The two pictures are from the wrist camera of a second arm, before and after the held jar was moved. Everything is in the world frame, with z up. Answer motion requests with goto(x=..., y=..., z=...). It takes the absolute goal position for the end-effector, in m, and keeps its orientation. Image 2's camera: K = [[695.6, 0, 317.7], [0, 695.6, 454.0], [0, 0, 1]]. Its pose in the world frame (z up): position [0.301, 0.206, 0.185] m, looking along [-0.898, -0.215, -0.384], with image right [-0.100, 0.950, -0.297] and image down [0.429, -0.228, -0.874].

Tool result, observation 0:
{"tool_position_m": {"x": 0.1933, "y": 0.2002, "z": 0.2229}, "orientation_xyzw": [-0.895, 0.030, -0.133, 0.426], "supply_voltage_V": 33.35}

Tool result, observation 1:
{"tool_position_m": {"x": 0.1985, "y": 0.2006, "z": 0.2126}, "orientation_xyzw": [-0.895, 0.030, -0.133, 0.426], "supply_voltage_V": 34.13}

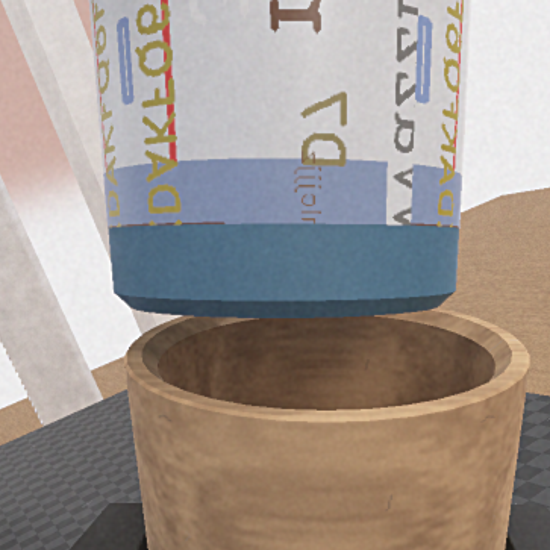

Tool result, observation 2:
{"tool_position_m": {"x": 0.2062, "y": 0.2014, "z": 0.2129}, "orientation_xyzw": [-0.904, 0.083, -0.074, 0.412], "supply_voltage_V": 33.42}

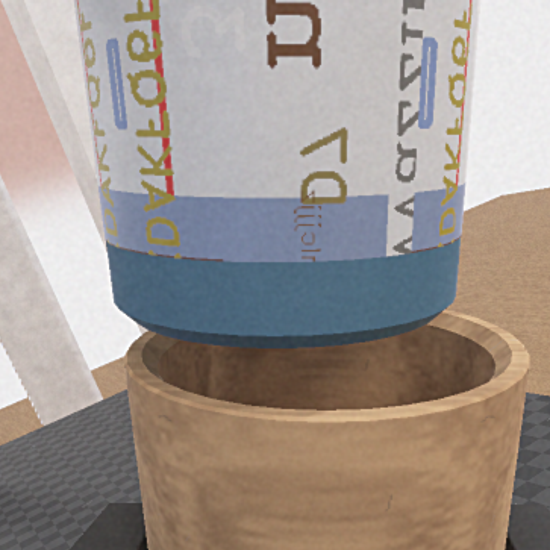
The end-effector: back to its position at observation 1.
goto(x=0.1985, y=0.2006, z=0.2126)
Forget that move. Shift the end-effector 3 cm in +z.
goto(x=0.2062, y=0.2014, z=0.2429)
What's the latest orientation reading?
[-0.904, 0.083, -0.074, 0.412]
